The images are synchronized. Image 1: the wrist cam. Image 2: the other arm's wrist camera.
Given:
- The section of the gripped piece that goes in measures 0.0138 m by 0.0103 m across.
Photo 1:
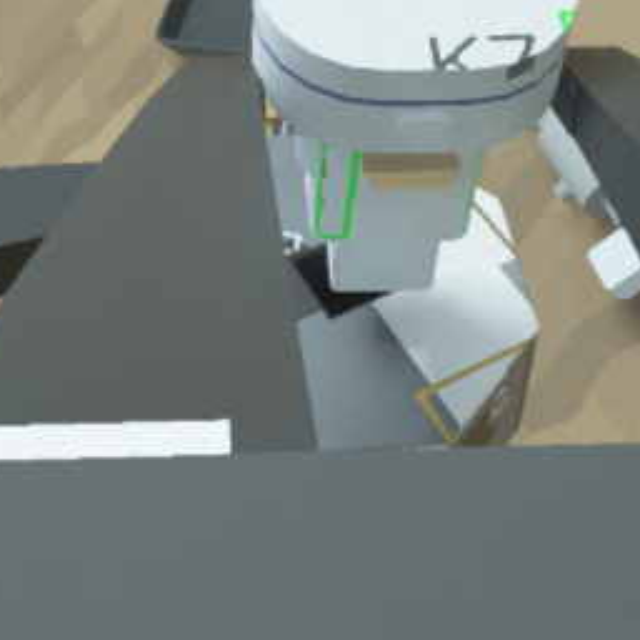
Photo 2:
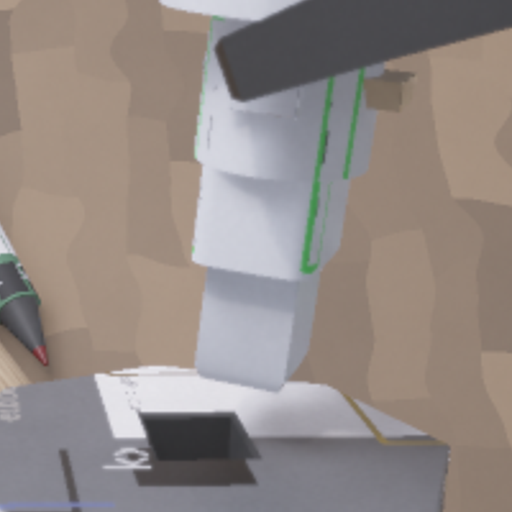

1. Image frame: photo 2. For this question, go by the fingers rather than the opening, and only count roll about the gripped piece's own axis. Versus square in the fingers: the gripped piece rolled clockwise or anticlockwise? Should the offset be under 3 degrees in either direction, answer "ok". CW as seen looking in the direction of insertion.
ok
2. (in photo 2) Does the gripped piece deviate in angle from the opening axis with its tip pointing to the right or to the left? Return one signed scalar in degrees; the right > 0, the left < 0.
-4.0
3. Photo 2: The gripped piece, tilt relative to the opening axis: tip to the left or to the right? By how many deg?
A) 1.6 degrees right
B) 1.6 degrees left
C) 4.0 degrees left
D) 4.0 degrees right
C
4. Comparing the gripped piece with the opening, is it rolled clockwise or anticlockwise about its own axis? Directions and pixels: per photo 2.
clockwise
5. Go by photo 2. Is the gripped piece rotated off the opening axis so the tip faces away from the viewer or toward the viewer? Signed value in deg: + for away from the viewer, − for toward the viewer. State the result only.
0.1
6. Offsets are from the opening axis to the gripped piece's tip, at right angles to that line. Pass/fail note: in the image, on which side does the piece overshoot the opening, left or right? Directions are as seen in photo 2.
Right
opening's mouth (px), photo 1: [354, 268]
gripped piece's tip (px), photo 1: [376, 262]
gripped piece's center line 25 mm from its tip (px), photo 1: [391, 147]
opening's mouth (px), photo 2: [196, 434]
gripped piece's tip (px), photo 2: [251, 370]
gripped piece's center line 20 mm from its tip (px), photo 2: [274, 204]
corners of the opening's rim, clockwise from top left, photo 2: [141, 413], [231, 413], [256, 457], [159, 458]
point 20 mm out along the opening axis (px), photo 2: [205, 273]
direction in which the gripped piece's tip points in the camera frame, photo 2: [-0.07, 0.94, 0.32]
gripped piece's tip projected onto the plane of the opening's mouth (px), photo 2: [246, 435]
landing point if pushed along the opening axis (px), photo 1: [373, 299]
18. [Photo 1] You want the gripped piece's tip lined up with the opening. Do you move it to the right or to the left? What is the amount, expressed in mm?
3 mm left
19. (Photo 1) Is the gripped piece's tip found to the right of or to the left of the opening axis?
right
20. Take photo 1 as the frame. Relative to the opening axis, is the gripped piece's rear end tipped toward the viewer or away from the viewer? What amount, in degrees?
3.7 degrees toward
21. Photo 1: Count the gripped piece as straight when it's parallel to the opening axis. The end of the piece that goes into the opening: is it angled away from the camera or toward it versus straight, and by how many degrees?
Away from the camera, 3.7°
